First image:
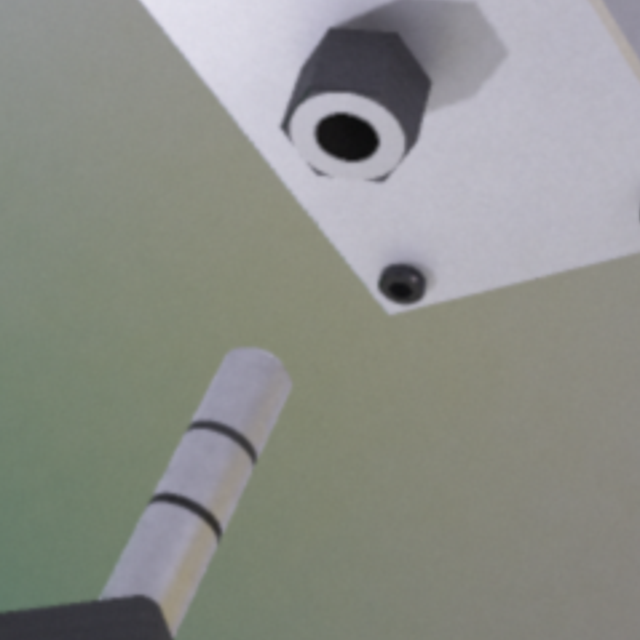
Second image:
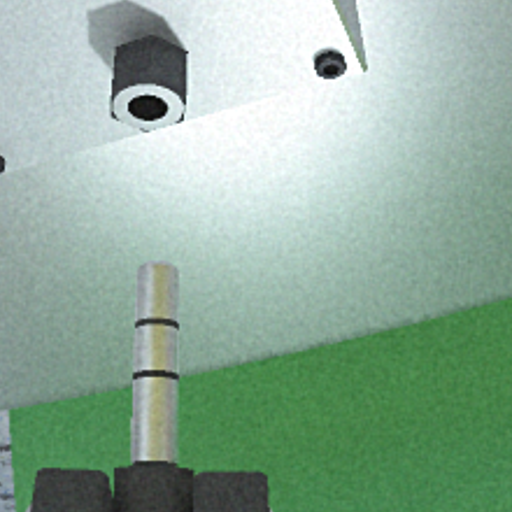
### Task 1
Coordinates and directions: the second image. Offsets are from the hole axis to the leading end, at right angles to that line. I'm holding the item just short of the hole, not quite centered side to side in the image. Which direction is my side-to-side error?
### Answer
Rightward.

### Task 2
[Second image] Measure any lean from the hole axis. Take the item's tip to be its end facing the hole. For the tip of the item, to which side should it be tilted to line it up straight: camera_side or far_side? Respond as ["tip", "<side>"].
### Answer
["tip", "far_side"]

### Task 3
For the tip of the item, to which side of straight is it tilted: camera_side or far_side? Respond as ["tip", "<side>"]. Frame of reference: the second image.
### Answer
["tip", "camera_side"]

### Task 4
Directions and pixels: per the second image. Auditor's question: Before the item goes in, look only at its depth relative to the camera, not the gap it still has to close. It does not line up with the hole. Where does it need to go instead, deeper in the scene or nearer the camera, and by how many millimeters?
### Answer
Nearer the camera, 2 mm

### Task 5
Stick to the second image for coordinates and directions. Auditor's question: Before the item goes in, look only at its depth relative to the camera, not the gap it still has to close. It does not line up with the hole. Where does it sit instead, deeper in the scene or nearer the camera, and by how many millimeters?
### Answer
Deeper in the scene, 2 mm
